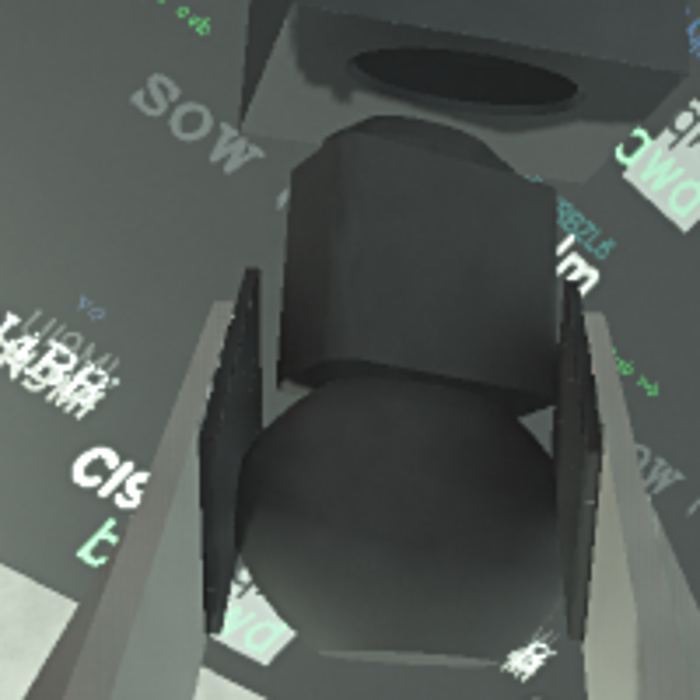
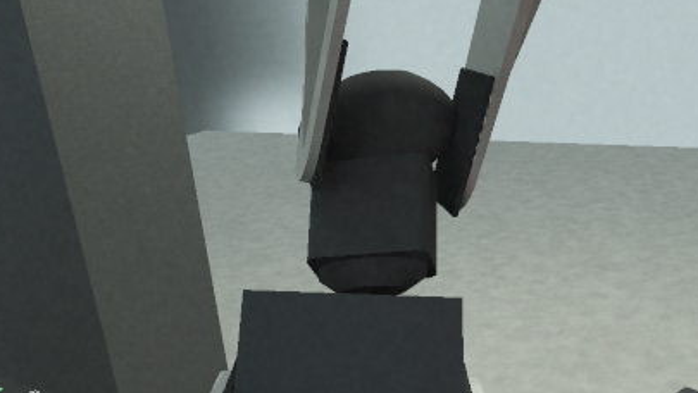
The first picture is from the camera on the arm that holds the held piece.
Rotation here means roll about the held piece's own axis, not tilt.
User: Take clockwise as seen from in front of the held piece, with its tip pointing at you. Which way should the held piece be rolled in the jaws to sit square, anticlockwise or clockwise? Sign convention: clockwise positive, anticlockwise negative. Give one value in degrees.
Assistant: 30
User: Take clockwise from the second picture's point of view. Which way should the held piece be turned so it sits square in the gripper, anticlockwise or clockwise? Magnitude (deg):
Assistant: 30° clockwise
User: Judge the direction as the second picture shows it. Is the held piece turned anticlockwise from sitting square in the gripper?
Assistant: Yes
